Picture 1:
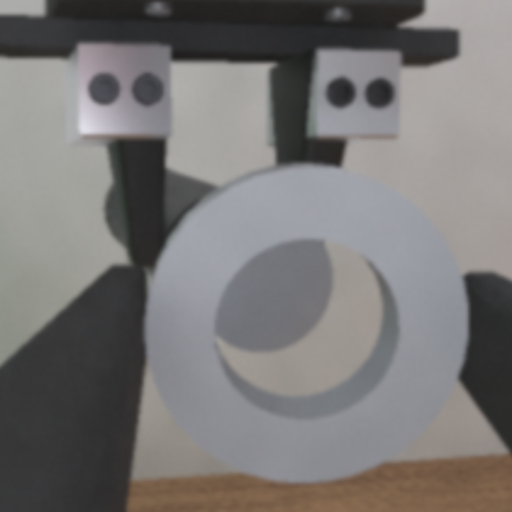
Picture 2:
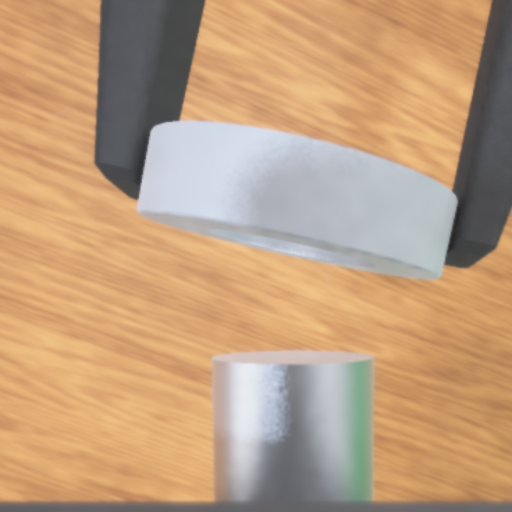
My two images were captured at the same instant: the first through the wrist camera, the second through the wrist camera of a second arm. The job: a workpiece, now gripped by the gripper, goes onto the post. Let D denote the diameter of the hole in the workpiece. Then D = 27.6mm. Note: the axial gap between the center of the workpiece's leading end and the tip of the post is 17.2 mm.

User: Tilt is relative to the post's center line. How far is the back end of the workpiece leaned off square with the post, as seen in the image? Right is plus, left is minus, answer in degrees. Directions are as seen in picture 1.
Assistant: -12°
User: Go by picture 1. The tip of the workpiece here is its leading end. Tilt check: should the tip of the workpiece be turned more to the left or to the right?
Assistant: left
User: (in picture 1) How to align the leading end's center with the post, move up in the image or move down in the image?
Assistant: Up
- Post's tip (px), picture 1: (265, 283)
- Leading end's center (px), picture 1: (297, 314)
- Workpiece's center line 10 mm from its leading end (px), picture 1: (305, 328)
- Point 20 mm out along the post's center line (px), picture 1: (301, 306)
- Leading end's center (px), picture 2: (291, 248)
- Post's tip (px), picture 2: (293, 356)
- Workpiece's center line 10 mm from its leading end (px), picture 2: (304, 186)
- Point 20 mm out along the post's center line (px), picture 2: (293, 230)
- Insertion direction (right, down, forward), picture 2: [0.00, 1.00, 0.08]
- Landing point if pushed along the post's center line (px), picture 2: (292, 355)
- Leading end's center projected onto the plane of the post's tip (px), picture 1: (266, 293)
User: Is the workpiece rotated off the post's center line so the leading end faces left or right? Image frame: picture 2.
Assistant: Left
